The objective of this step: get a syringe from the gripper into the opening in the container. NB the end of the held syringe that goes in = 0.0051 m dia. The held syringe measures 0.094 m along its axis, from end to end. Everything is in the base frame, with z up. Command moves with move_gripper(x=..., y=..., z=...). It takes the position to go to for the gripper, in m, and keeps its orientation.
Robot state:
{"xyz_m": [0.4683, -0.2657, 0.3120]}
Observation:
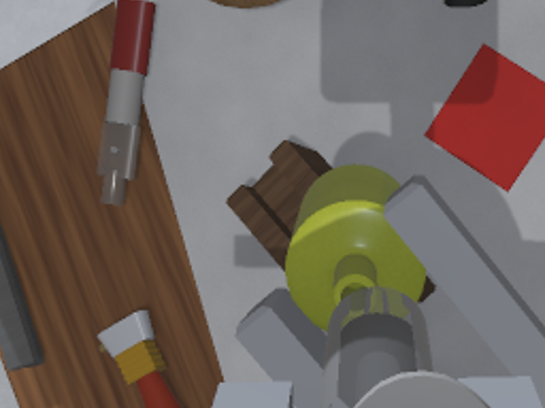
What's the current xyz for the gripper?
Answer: [0.4683, -0.2657, 0.3120]
